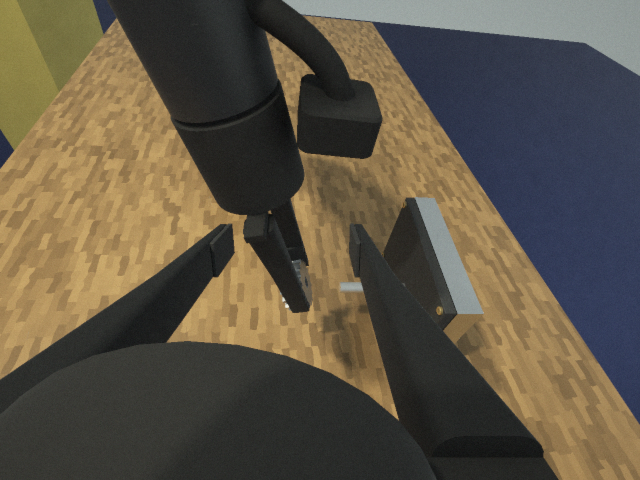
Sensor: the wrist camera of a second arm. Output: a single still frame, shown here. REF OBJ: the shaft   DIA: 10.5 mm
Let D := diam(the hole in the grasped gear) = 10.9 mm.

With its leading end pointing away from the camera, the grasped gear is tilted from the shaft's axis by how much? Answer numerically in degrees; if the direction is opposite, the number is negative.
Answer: -18
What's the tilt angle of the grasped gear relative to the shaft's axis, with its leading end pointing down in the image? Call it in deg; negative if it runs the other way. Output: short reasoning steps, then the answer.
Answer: Leading end at [306, 282]
10 mm back along its center line: [296, 284]
If it were straight, that would be at [295, 282]
The difference has a component of 2.2 px down in the image
At about 1.05 px/mm, that's 2.2 / 1.05 = 2.1 mm
Its tail end leans asin(2.1 / 10) = 12° that way, so its leading end points up in the image
Answer: -12
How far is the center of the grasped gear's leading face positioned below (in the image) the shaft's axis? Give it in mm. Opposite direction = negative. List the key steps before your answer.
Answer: Leading end at [306, 282], shaft at [339, 287]
Gap along the axis ≈ 33.9 mm
Pushed straight on, it lands at [341, 282]
Its miss has a component of 4.6 px up in the image
Scale that way ≈ 1.03 px/mm
Offset = 4.6 / 1.03 = 4.5 mm
Answer: -4.5
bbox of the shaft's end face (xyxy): [338, 281, 340, 292]
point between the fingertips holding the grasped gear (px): [301, 286]
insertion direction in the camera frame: [0.99, 0.03, 0.14]
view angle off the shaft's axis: 79 degrees
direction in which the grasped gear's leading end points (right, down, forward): [0.97, -0.22, -0.14]
